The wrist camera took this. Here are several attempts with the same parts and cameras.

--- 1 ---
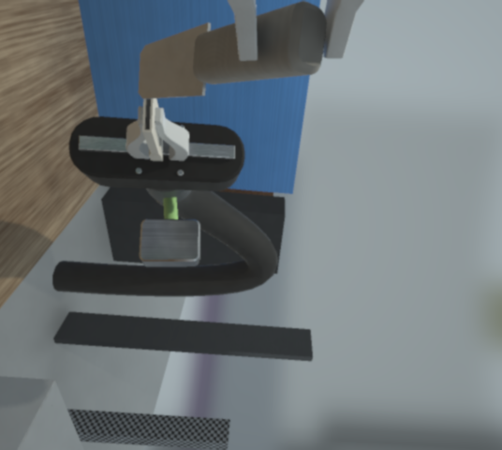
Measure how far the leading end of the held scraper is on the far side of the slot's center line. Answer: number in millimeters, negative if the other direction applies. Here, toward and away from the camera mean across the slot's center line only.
+3.9
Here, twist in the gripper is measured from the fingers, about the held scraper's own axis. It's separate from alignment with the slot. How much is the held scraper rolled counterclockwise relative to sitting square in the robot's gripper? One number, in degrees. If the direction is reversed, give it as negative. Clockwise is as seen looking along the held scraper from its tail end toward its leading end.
-11
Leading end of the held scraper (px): (139, 73)
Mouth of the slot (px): (148, 108)
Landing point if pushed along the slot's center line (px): (147, 102)
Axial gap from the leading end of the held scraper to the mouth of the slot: 35.4 mm

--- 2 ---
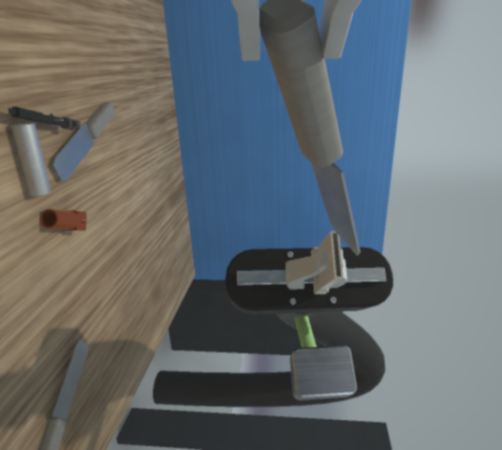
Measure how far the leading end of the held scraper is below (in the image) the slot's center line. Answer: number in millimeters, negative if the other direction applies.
+0.6
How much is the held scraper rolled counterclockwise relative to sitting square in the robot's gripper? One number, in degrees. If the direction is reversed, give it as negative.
+28
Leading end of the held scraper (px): (346, 242)
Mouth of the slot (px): (336, 254)
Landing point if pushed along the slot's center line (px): (333, 255)
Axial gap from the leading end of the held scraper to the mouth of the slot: 29.6 mm

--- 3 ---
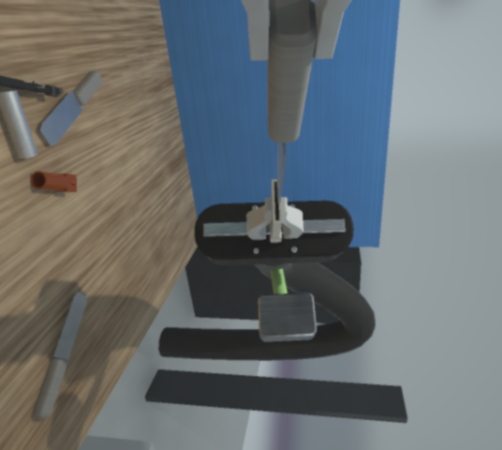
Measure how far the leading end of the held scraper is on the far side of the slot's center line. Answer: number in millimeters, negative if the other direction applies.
0.0
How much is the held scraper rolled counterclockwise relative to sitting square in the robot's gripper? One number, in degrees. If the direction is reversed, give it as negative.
0
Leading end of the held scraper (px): (277, 186)
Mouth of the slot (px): (276, 200)
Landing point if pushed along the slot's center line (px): (276, 200)
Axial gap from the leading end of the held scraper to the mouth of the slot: 28.2 mm

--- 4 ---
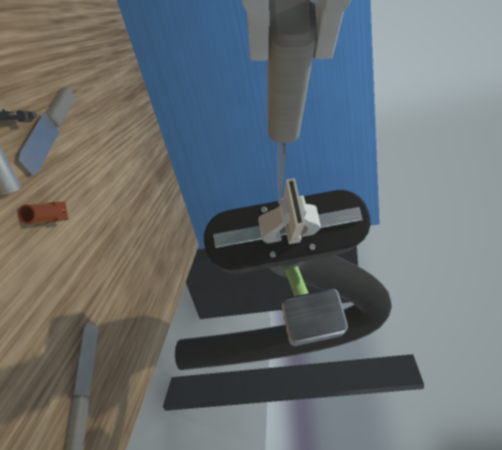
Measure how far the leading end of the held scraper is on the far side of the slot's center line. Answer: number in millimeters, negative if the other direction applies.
+4.4
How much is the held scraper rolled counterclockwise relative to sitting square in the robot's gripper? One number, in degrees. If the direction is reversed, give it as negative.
0
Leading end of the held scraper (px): (277, 186)
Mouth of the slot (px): (295, 201)
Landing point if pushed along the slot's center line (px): (277, 191)
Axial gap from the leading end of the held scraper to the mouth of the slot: 10.3 mm

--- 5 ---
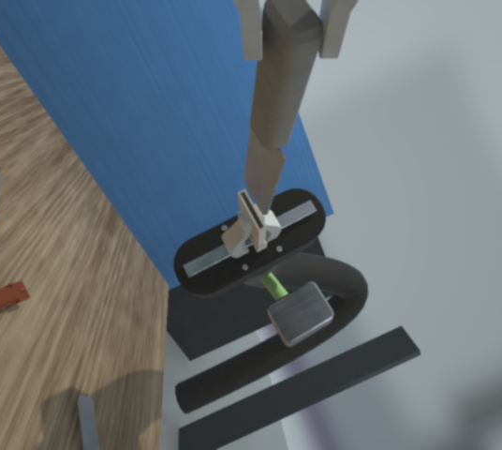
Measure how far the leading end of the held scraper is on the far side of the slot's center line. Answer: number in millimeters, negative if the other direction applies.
-2.1
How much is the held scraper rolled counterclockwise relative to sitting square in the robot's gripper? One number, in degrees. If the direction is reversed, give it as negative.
+28
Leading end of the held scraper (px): (254, 200)
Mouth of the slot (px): (251, 209)
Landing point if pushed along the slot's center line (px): (254, 213)
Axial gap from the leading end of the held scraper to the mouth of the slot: 25.1 mm

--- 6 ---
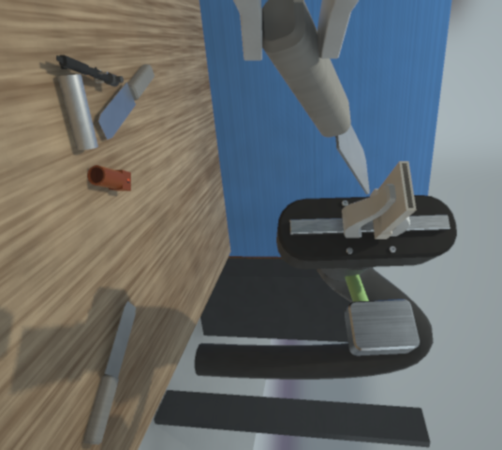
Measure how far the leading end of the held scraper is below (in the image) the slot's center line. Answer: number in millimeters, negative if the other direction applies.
-4.8
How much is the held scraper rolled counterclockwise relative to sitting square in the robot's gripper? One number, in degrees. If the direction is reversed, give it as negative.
+1
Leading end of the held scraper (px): (367, 176)
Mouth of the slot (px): (407, 185)
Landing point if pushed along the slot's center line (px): (366, 177)
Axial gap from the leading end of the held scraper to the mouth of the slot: 1.2 mm

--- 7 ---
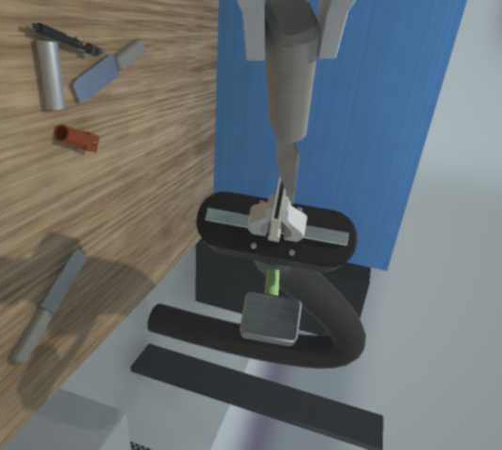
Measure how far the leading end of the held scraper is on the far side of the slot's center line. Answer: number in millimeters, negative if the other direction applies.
-0.1
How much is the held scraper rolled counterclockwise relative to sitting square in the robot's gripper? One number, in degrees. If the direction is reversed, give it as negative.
+17
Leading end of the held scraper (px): (285, 188)
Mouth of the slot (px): (279, 198)
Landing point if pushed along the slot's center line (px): (283, 199)
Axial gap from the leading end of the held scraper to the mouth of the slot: 22.5 mm
